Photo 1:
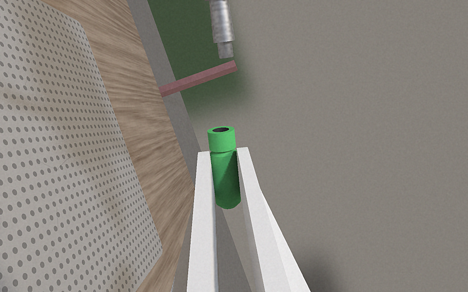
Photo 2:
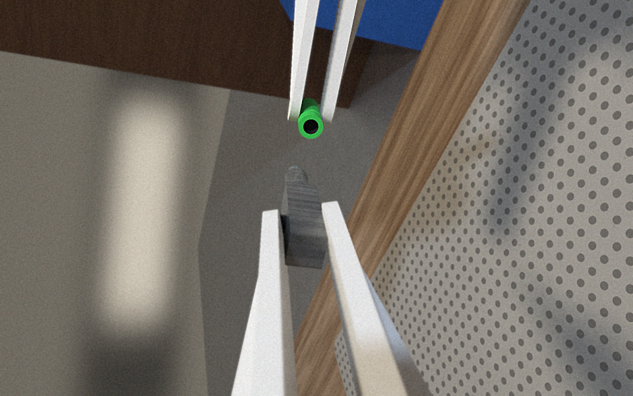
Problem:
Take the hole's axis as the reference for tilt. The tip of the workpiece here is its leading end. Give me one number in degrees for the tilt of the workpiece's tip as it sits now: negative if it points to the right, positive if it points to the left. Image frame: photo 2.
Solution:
+2°

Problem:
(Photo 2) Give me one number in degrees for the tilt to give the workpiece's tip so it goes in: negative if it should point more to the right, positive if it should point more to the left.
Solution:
-2°

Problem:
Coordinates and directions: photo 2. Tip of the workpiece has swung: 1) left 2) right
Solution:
1

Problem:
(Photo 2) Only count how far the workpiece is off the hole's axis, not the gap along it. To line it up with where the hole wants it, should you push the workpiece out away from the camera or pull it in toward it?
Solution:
Pull in

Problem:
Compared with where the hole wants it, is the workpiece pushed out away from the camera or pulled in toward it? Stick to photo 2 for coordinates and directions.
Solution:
Pushed out

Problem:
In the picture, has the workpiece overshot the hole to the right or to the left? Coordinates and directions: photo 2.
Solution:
It has overshot to the left.

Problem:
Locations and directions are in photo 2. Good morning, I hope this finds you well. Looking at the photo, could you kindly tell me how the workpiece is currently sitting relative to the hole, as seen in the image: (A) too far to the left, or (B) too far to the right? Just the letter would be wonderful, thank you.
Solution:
A

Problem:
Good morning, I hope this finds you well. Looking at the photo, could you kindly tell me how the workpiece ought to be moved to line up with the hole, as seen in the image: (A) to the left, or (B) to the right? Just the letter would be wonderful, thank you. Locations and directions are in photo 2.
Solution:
B
